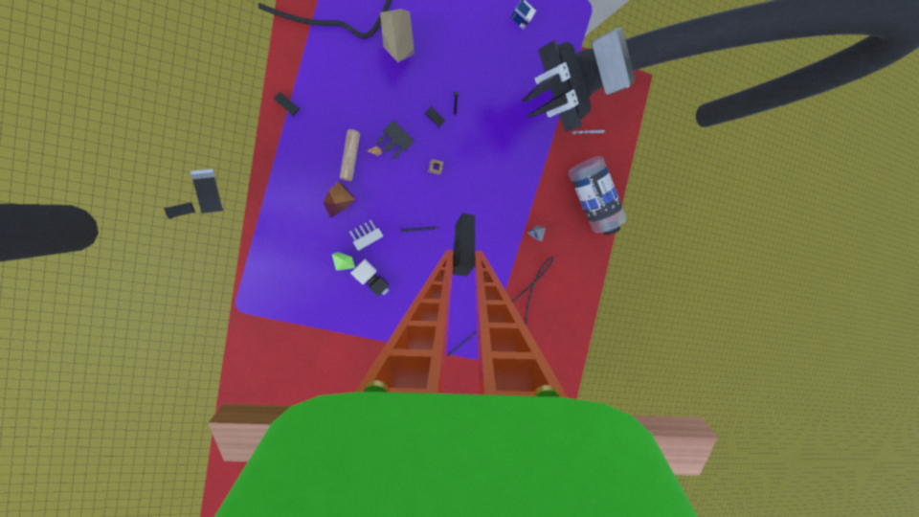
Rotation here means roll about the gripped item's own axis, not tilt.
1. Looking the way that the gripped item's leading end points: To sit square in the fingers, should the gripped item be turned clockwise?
no
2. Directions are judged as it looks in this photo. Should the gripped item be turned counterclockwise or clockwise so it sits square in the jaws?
counterclockwise
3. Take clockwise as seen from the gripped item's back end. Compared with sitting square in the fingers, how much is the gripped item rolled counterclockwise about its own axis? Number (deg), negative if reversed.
-18
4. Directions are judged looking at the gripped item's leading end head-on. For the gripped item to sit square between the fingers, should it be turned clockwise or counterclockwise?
clockwise
